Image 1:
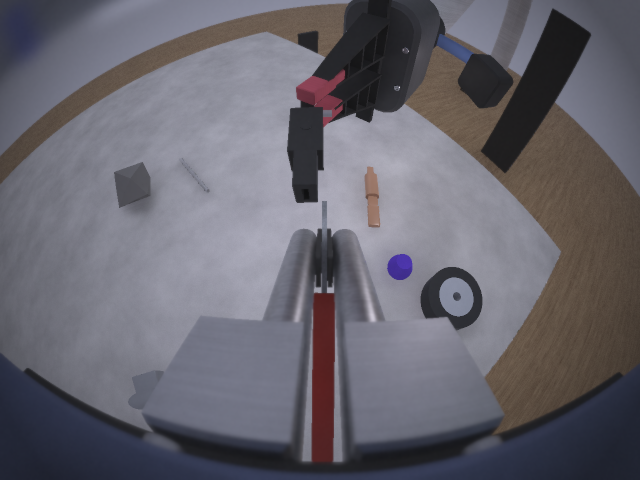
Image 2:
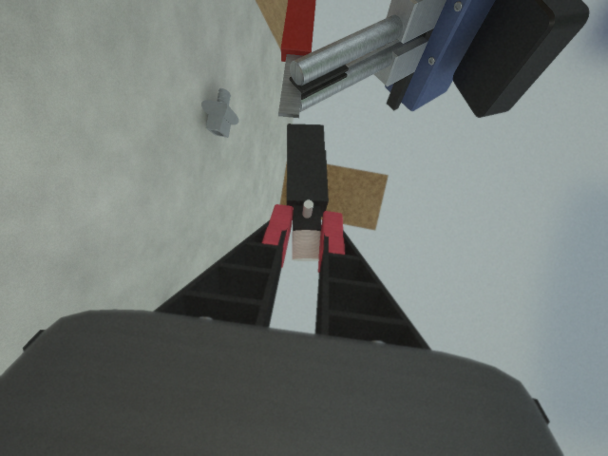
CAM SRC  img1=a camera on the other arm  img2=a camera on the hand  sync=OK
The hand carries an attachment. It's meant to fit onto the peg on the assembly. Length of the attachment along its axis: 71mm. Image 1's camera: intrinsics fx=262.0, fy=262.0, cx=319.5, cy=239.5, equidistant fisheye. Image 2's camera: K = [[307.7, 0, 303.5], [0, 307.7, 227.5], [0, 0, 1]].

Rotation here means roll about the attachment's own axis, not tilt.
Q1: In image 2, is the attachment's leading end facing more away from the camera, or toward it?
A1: Away
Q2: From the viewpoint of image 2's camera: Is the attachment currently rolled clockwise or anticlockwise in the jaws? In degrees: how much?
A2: 0.7° clockwise
